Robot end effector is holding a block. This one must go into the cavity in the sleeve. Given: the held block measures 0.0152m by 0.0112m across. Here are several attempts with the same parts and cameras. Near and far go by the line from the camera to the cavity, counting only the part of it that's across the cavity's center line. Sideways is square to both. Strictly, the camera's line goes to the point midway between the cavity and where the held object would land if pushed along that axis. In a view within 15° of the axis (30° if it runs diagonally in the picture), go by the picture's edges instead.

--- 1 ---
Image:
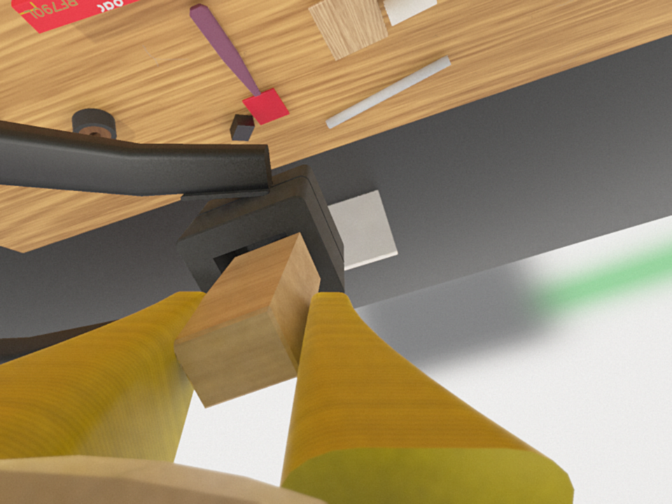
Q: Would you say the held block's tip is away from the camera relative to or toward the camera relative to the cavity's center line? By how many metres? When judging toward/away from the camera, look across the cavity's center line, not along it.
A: toward, 0.0032 m
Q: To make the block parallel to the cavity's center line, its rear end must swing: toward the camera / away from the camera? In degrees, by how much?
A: away, 7°
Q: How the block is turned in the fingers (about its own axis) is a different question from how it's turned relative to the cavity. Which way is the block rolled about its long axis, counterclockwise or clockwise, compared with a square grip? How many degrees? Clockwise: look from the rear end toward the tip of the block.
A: counterclockwise, 22°
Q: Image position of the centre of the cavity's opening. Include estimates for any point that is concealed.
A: (261, 270)
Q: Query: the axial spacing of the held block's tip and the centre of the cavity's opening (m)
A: 0.0022 m

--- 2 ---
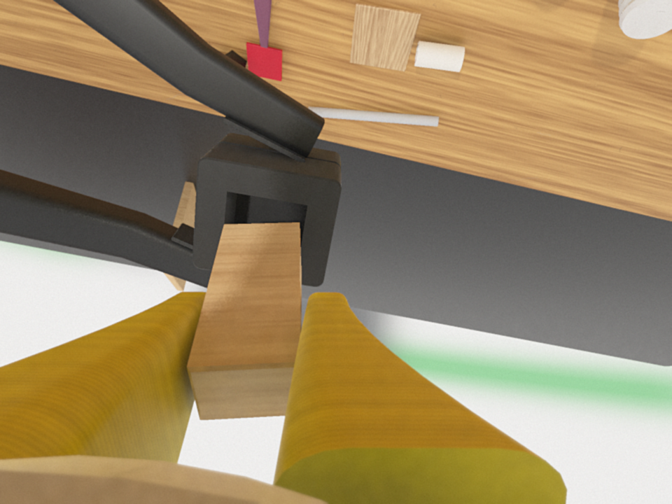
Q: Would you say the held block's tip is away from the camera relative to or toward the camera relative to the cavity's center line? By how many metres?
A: away, 0.0012 m
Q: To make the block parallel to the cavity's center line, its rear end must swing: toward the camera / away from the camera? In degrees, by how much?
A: toward, 6°
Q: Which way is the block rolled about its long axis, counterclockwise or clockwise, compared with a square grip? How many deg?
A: 0°
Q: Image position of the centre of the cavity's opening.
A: (264, 226)
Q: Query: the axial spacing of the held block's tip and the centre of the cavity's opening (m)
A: 0.0062 m

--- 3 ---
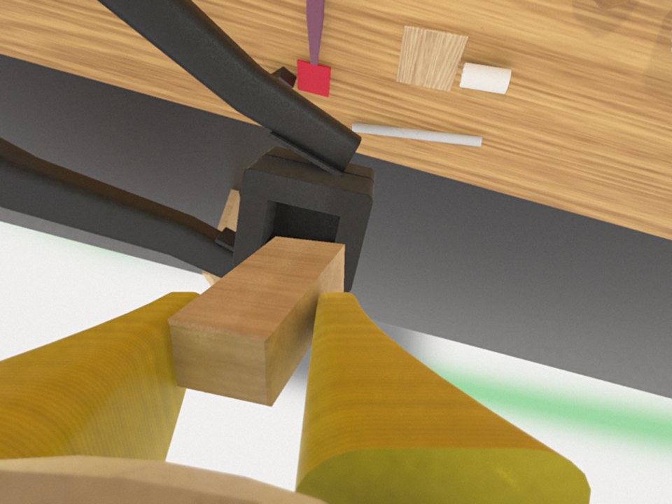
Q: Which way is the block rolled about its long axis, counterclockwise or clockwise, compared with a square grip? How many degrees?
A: clockwise, 1°
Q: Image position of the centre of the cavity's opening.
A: (299, 234)
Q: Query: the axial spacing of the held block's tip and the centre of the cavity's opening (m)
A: 0.0130 m

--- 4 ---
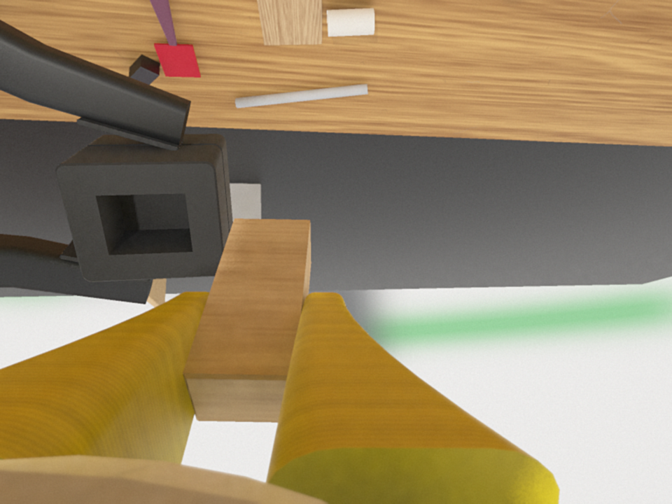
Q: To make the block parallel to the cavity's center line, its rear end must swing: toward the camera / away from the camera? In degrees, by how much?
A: toward, 13°
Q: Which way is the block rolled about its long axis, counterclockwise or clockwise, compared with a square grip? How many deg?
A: clockwise, 1°
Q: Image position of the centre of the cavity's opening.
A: (146, 224)
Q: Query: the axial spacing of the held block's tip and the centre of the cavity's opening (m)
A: 0.0056 m

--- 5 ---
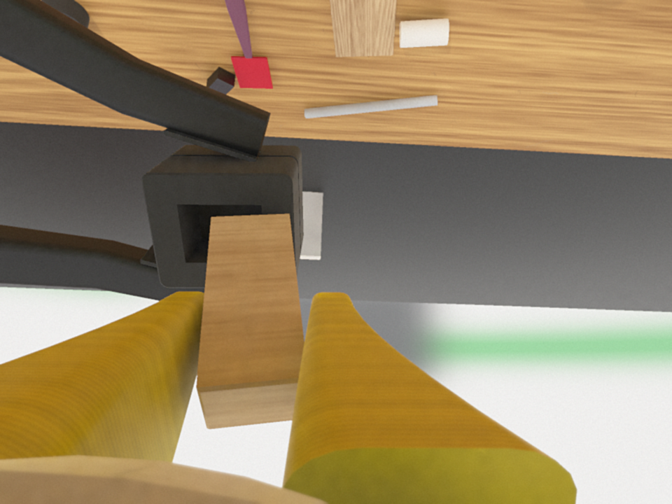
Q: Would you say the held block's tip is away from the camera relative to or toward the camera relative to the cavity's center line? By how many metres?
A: toward, 0.0042 m
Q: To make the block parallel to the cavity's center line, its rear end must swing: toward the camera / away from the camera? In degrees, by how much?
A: toward, 11°
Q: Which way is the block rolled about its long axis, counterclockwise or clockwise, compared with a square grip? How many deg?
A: clockwise, 3°
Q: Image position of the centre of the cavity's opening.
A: (222, 234)
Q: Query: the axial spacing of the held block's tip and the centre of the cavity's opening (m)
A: 0.0027 m

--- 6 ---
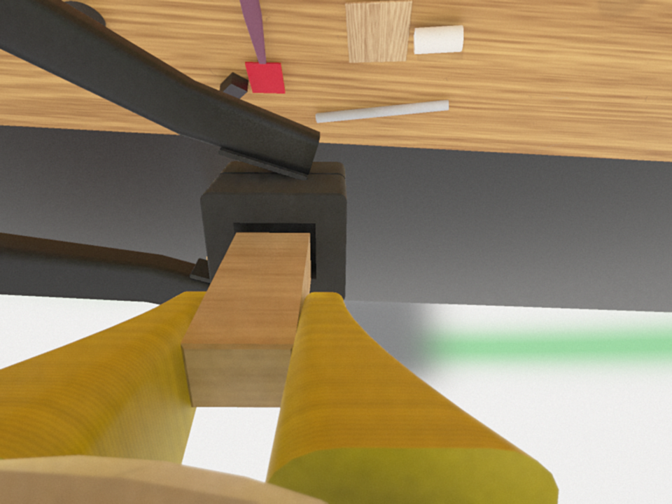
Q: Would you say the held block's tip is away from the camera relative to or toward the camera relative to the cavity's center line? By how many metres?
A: 0.0000 m
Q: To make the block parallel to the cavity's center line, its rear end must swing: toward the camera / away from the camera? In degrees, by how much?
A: 0°
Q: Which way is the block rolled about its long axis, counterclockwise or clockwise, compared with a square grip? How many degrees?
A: 0°
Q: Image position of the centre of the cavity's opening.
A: (276, 251)
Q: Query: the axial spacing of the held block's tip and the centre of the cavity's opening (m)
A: 0.0022 m

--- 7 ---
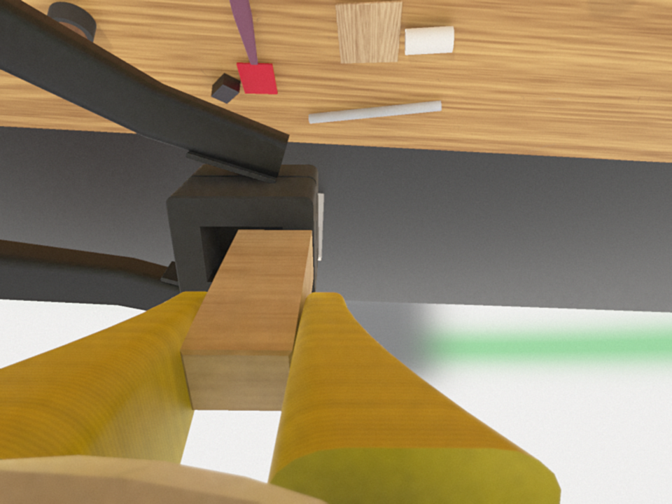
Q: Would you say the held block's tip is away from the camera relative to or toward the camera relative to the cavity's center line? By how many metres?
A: toward, 0.0039 m
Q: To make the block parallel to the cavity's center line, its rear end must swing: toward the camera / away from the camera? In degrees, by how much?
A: toward, 3°
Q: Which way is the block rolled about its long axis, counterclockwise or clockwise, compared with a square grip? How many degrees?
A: counterclockwise, 1°
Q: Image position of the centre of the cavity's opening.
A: (243, 255)
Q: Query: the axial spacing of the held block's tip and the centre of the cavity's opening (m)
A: 0.0016 m

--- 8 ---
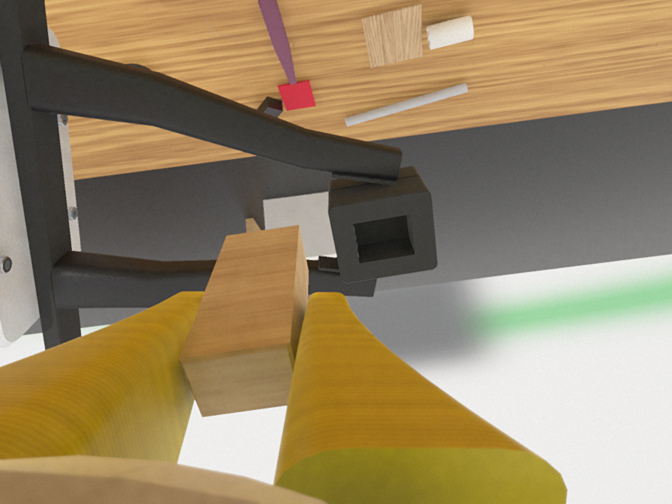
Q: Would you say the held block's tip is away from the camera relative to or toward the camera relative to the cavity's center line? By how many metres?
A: toward, 0.0152 m
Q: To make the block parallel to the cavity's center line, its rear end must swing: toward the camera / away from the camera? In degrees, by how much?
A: toward, 2°
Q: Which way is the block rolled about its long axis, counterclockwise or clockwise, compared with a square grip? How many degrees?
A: counterclockwise, 9°
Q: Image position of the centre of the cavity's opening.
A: (384, 239)
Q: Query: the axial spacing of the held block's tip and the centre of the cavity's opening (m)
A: 0.0388 m
